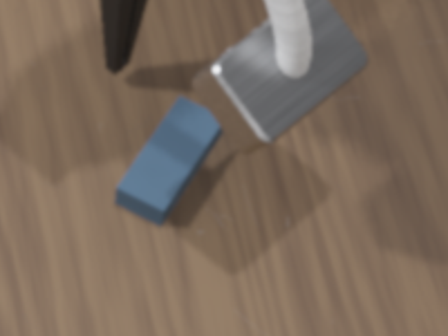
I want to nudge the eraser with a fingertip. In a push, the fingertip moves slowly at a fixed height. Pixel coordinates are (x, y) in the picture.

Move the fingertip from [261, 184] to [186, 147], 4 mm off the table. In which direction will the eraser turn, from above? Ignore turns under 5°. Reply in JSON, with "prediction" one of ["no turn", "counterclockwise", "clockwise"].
{"prediction": "counterclockwise"}
